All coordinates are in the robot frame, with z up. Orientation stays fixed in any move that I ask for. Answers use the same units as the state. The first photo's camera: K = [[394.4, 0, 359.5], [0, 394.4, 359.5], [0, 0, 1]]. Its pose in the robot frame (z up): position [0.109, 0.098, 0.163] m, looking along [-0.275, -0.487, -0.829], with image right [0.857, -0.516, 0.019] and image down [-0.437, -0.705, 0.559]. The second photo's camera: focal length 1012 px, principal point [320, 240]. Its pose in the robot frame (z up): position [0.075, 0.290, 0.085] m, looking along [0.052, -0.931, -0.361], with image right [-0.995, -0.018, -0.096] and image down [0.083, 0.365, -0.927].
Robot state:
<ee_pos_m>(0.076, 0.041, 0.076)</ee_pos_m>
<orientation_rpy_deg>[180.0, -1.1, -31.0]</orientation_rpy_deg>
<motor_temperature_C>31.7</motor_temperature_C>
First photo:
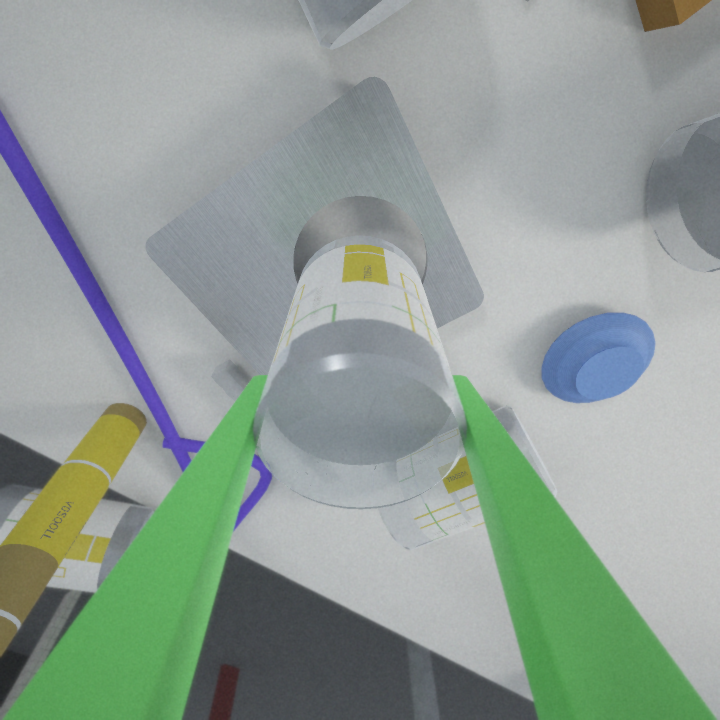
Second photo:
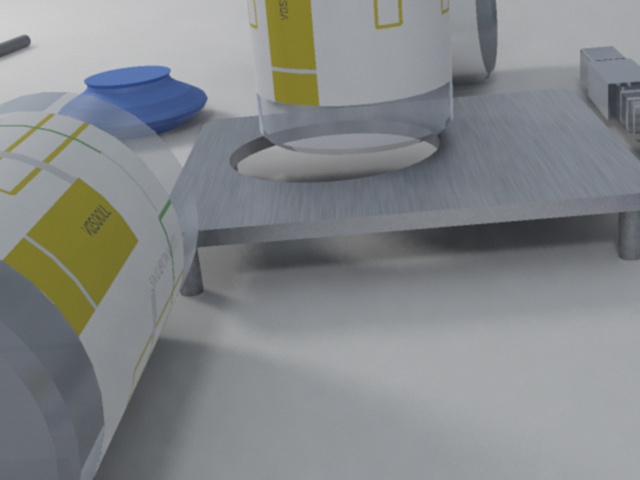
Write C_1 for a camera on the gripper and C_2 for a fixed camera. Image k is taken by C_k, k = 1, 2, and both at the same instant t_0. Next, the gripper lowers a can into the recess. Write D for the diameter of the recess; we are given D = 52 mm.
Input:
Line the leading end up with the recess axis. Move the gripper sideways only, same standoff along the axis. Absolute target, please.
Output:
(0.082, 0.050, 0.076)
